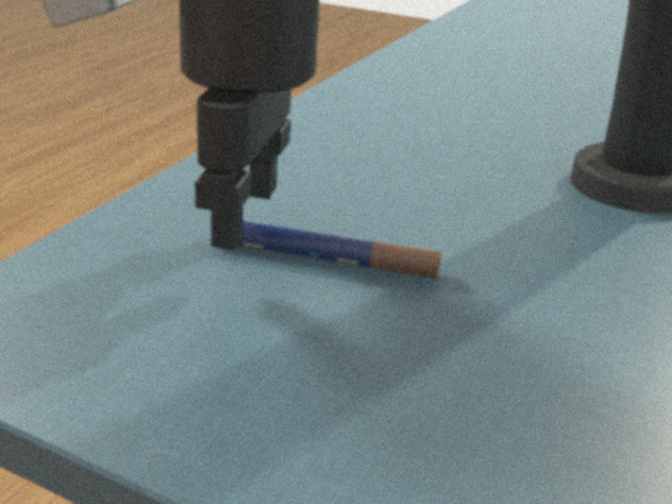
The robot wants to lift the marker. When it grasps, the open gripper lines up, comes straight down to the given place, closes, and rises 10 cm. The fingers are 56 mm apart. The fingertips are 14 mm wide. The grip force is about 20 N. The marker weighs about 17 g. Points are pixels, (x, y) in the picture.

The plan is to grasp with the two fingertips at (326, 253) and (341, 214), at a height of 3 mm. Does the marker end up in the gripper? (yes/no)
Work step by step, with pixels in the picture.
Way in: a finger hits the marker at (317, 234).
Answer: no
